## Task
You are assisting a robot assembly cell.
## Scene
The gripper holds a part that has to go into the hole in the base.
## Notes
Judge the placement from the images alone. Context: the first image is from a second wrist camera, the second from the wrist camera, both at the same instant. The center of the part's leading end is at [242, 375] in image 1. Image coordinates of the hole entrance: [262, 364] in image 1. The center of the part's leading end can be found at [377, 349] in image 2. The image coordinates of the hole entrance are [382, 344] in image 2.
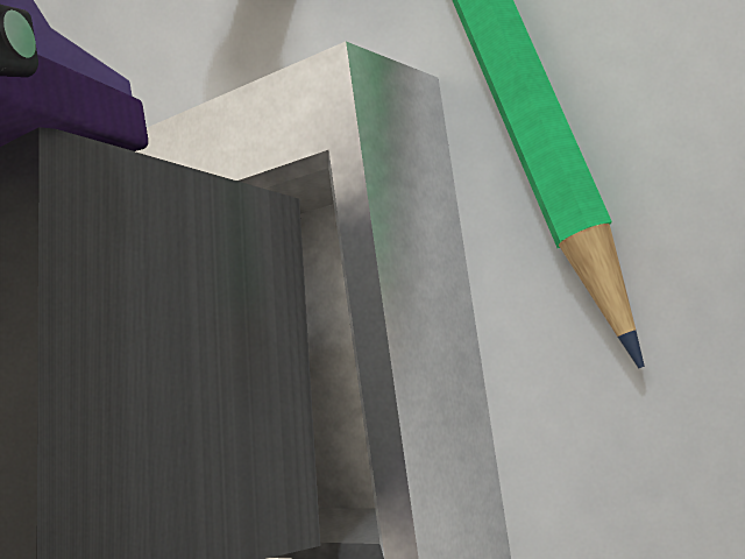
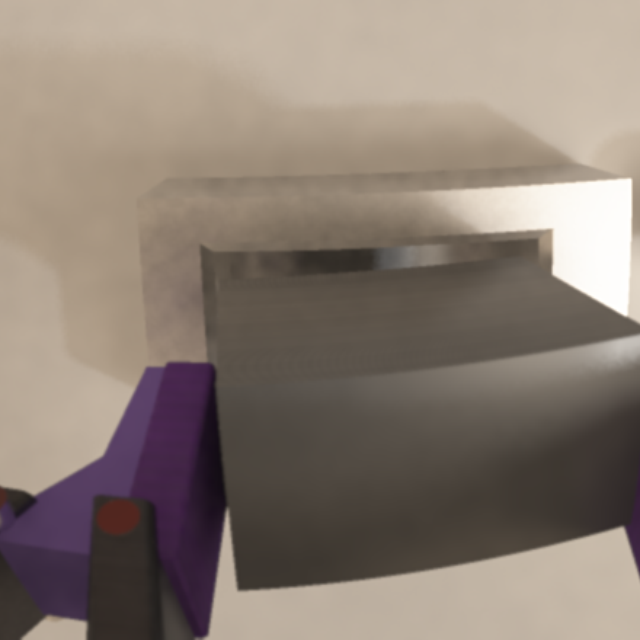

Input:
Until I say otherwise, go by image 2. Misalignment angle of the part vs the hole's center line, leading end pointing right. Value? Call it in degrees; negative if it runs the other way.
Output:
-6.4

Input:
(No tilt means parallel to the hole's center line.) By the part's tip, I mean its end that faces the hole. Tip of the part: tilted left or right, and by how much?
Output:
Left by 6.4°
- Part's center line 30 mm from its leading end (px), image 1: [65, 371]
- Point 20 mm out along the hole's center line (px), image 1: [161, 377]
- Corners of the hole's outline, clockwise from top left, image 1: [173, 214], [320, 166], [371, 547], [211, 543]
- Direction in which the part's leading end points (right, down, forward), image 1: [0.60, 0.11, 0.80]
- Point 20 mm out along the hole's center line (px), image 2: [395, 391]
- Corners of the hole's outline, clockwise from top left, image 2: [212, 254], [542, 240], [535, 415], [224, 433]
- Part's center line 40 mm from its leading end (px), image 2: [447, 466]
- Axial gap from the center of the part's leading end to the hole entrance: 4 mm
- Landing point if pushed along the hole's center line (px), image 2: [375, 340]
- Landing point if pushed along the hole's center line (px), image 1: [260, 372]

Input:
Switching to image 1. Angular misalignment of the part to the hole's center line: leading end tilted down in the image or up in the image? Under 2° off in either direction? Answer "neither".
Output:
Down

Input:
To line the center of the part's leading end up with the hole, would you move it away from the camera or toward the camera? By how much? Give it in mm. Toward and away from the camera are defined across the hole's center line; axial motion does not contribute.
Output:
Toward, 1 mm

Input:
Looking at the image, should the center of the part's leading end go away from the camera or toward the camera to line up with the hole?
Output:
Toward
